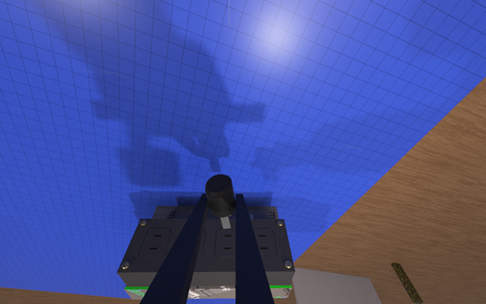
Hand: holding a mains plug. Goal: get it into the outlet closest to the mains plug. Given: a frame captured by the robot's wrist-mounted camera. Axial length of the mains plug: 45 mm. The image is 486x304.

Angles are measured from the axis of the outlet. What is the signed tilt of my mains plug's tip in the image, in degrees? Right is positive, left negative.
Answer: 8°
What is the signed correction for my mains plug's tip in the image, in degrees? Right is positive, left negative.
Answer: -8°
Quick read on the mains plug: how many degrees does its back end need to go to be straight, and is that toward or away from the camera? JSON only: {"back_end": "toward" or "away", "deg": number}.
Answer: {"back_end": "toward", "deg": 4}
